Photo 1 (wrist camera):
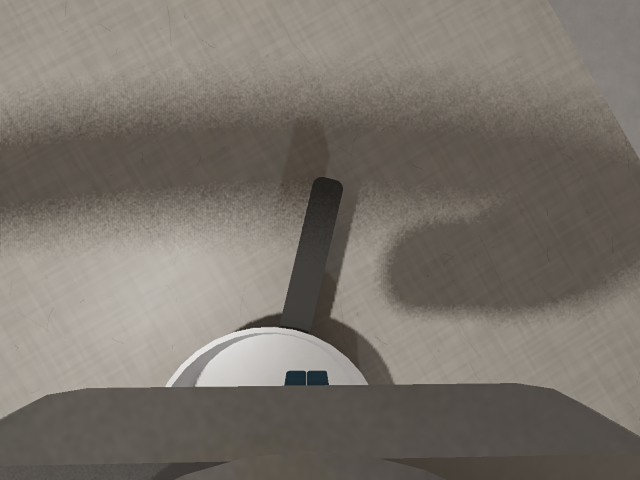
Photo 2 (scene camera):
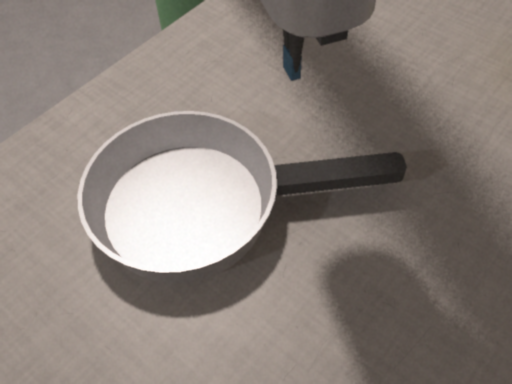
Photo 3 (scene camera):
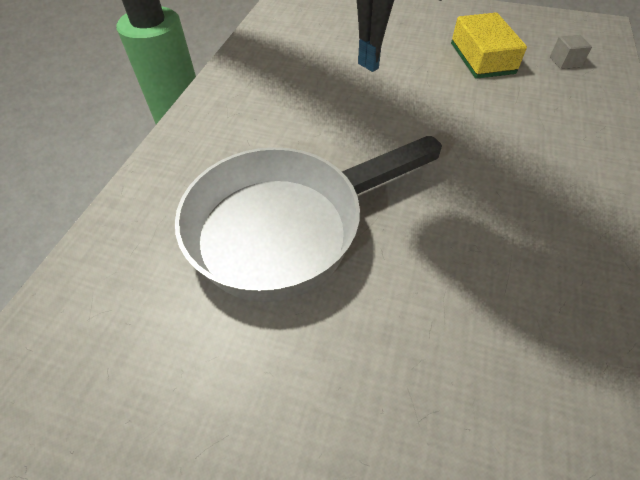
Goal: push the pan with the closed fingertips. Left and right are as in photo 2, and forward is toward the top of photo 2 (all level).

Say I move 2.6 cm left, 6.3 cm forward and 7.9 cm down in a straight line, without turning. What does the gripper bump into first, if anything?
Nothing
